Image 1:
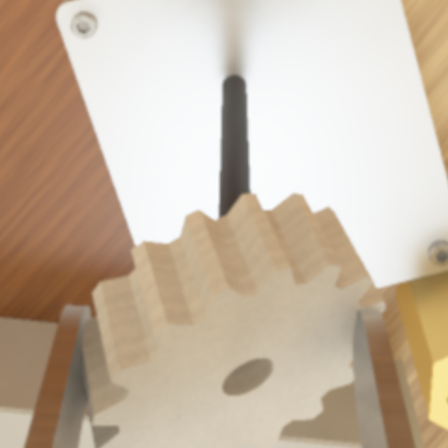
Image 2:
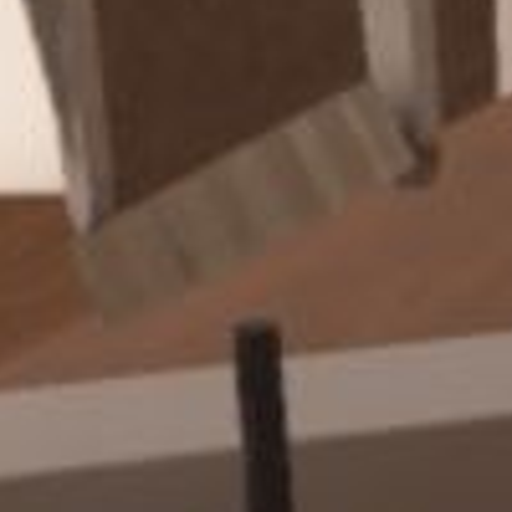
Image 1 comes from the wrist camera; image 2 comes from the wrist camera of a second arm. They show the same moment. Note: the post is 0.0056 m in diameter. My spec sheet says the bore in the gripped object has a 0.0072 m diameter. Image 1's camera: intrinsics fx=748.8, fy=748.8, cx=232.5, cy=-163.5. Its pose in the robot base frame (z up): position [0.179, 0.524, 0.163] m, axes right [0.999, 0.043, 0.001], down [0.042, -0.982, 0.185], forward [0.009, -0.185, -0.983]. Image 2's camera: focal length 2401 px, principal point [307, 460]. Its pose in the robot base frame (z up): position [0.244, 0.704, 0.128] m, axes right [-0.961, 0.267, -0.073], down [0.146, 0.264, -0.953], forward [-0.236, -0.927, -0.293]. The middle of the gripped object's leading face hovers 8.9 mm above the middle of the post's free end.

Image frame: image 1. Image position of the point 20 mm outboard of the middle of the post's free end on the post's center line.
[235, 357]
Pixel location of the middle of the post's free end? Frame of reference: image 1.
[235, 243]
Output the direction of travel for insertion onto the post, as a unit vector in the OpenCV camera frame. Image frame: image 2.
[0.07, 0.95, 0.29]
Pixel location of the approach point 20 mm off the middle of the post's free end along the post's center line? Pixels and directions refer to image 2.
[241, 154]
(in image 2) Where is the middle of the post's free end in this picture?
[255, 326]
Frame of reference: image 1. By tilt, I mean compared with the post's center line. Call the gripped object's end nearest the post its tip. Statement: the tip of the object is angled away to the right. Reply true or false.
false
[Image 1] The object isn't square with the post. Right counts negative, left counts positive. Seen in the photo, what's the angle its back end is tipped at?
-20.6°
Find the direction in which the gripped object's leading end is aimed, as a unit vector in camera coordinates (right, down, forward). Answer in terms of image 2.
[0.48, 0.87, 0.12]
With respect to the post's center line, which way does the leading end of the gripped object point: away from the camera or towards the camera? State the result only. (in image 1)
towards
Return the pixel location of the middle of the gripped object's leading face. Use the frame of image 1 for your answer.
[219, 297]
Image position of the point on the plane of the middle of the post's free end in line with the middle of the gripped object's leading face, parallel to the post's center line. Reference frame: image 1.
[220, 251]
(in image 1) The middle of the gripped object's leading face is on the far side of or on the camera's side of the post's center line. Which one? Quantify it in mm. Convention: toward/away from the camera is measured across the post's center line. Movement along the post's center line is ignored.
far side, 1 mm
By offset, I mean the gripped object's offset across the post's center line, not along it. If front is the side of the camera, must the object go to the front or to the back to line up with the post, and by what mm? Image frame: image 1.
To the front, 1 mm.
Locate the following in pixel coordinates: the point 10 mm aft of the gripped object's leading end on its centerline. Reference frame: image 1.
[245, 369]
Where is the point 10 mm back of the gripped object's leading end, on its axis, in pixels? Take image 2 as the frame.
[222, 168]
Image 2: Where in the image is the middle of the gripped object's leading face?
[264, 245]
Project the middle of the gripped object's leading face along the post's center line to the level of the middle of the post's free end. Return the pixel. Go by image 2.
[270, 321]
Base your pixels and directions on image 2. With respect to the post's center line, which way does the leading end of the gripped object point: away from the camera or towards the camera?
towards
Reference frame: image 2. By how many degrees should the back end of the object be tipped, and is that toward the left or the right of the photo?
24.1°, toward the right.
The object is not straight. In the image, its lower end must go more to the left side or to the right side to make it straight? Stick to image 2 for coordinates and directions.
left
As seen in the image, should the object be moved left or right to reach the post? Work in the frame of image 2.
Left
